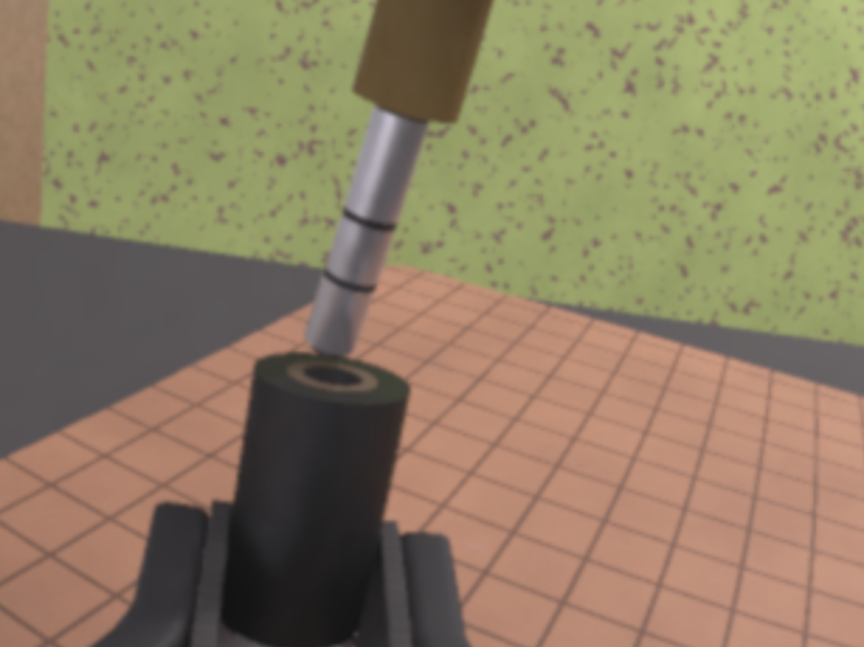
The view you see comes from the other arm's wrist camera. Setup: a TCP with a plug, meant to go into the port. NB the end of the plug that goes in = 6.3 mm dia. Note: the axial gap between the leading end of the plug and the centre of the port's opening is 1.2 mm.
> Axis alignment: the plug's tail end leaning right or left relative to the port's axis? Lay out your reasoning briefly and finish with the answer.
Tip at (327, 348)
30 mm back along its center line: (404, 105)
If it were straight, that would be at (364, 93)
The difference has a component of 40.3 px right
At about 9.0 px/mm, that's 40.3 / 9.0 = 4.5 mm
Its tail end leans asin(4.5 / 30) = 9° that way, so its tip points left
=> right

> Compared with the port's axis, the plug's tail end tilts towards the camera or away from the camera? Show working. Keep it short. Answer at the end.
If it were straight, the plug would be seen about 75° from end-on
It's seen about 65° from end-on
Its tail end leans 75 - 65 = 10° towards the camera, so its tip points away from the camera
=> towards

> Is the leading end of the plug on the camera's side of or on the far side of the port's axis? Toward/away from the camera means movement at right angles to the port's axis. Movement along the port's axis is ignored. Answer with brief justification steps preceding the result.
Tip at (327, 348), port at (332, 376)
Gap along the axis ≈ 1.2 mm
Pushed straight in, it lands at (325, 358)
Its miss has a component of 16.4 px away from the camera
Scale that way ≈ 2.45 px/mm
Offset = 16.4 / 2.45 = 6.7 mm
=> far side

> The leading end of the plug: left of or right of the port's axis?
left

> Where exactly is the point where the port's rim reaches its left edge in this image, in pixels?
(302, 371)

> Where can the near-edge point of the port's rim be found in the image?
(331, 385)

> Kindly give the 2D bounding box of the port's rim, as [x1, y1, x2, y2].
[302, 366, 362, 386]
